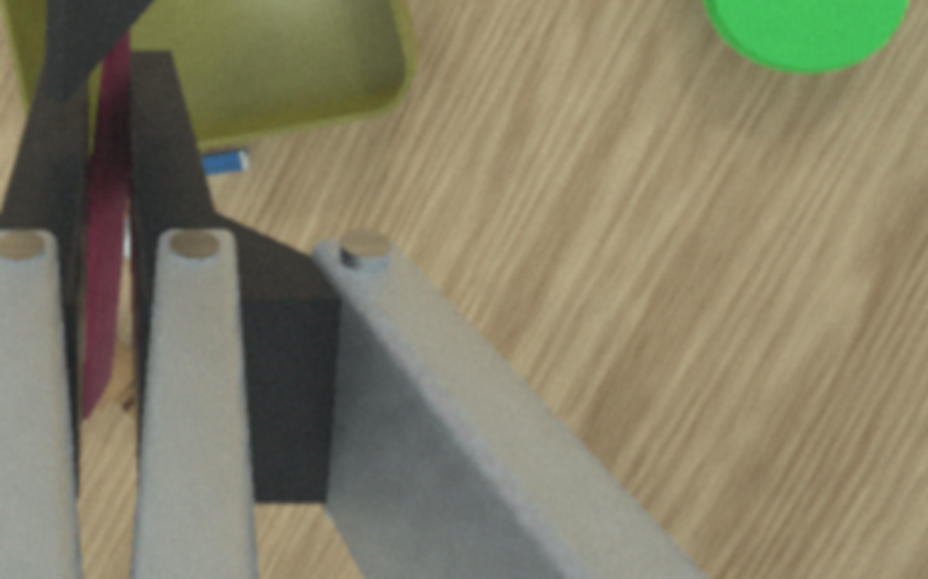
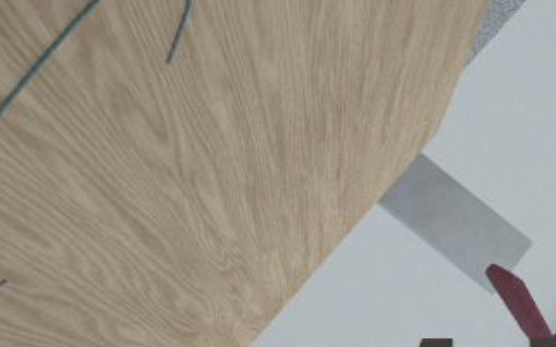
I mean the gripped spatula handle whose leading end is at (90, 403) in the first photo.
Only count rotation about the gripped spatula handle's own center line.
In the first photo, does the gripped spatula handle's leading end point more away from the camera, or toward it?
away

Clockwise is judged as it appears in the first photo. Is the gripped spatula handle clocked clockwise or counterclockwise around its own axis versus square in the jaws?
clockwise
